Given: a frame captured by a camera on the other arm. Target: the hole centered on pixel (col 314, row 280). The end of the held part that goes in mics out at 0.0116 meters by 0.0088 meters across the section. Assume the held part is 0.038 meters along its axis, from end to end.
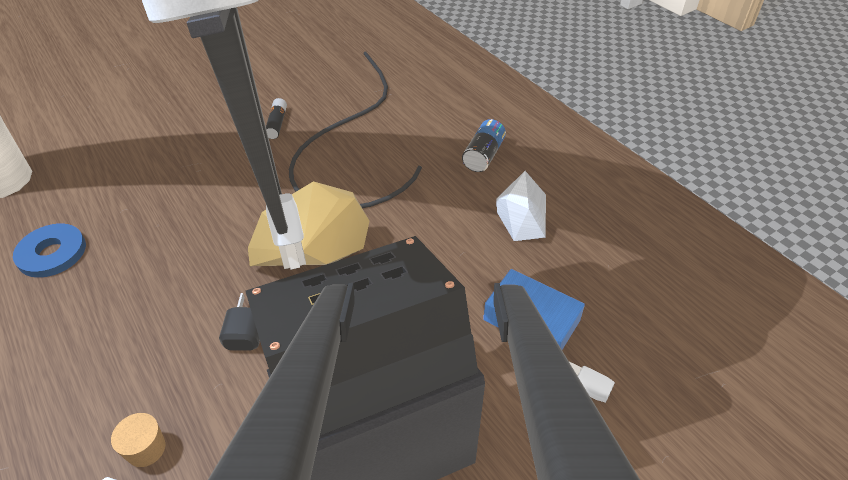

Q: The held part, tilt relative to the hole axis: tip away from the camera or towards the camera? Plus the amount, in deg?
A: Towards, 1°
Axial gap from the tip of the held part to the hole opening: 6 mm
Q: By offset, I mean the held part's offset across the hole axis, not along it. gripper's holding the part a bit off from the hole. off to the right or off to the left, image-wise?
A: to the left
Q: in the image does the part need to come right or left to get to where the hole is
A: right
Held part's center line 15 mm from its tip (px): (288, 239)
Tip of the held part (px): (295, 264)
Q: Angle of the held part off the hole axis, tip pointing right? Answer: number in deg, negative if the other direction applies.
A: -2
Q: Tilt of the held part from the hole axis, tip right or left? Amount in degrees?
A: Left, 2°
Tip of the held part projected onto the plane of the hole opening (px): (297, 274)
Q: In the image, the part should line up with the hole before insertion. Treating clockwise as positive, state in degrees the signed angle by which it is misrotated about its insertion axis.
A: +9°
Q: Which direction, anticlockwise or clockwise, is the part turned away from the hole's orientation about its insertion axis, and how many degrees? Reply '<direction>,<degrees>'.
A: clockwise,9
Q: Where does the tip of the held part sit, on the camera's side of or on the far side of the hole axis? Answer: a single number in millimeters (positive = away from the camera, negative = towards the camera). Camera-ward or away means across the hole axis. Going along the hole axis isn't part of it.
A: +12
